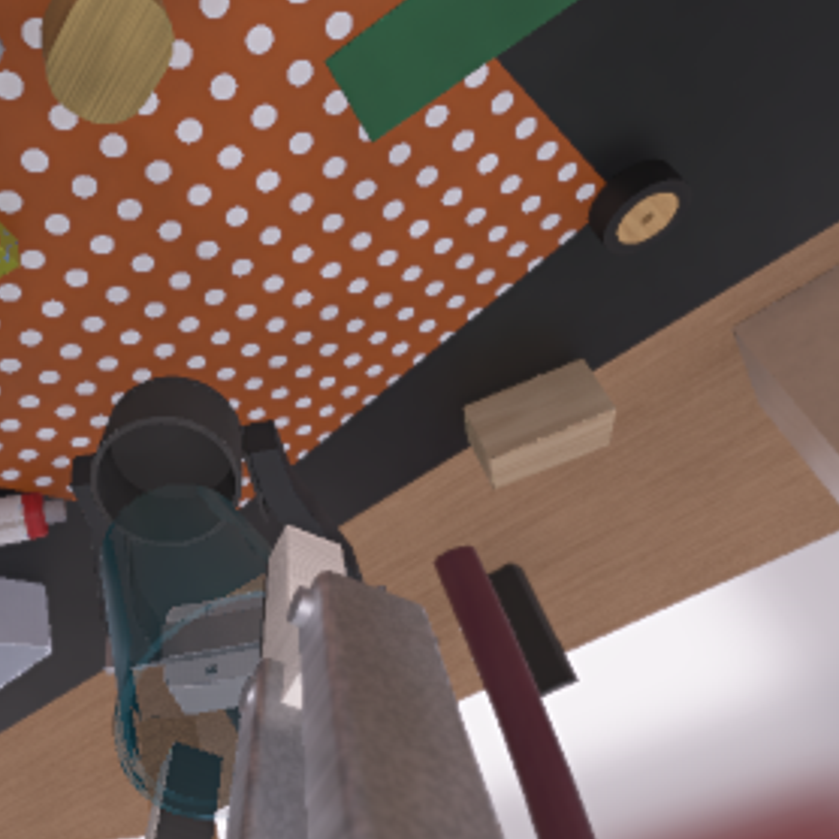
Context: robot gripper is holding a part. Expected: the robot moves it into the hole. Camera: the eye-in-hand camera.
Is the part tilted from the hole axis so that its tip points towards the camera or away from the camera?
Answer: Away

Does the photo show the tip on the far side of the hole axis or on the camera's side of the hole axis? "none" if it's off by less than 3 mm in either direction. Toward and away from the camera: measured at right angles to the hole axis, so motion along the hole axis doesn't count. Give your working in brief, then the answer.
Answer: Tip at (176, 553), hole at (166, 485)
Gap along the axis ≈ 33.6 mm
Pushed straight in, it lands at (186, 483)
Its miss has a component of 4.6 px towards the camera
Scale that way ≈ 2.99 px/mm
Offset = 4.6 / 2.99 = 1.5 mm
Final answer: none

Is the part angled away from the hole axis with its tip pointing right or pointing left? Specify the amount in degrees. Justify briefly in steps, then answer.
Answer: Tip at (176, 553)
50 mm back along its center line: (232, 671)
If it were straight, that would be at (153, 714)
The difference has a component of 70.1 px right
At about 5.39 px/mm, that's 70.1 / 5.39 = 13.0 mm
Its back end leans asin(13.0 / 50) = 15° that way, so its tip points left
Final answer: 15 deg left
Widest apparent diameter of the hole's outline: 140 px
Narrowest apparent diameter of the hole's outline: 118 px
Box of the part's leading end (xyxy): [100, 483, 247, 619]
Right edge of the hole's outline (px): (234, 495)
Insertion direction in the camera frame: [-0.04, -0.46, 0.89]
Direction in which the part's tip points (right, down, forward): [-0.34, -0.30, 0.89]
